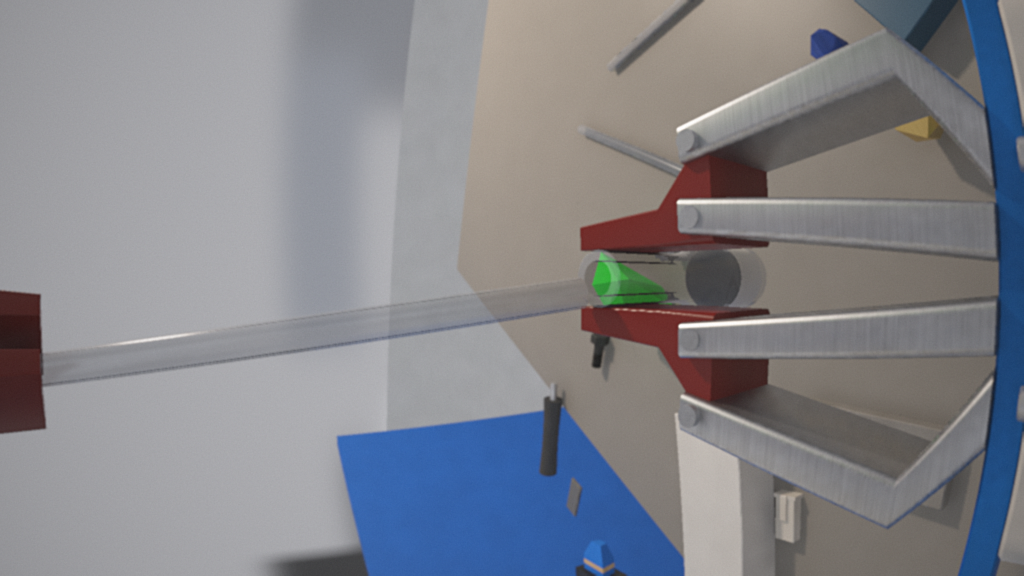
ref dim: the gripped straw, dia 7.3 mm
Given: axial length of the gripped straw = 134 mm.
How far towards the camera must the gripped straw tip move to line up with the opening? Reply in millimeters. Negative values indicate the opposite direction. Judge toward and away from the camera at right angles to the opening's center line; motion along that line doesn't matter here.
3.2
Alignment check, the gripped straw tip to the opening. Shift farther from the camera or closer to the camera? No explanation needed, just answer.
closer
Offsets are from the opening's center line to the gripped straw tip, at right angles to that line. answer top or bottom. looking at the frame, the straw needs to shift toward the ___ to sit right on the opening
top
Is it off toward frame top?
No
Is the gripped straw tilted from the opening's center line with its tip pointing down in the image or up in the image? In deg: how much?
6° up
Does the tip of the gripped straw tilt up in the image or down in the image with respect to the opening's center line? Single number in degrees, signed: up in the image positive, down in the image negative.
6
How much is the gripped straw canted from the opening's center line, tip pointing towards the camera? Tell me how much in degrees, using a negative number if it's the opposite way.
20
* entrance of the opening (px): (597, 278)
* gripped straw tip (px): (581, 293)
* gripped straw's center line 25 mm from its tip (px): (478, 308)
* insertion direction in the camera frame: [0.78, -0.02, 0.62]
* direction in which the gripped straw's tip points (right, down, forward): [0.94, -0.13, 0.32]
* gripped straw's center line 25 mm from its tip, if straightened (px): (495, 295)
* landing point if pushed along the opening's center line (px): (587, 292)
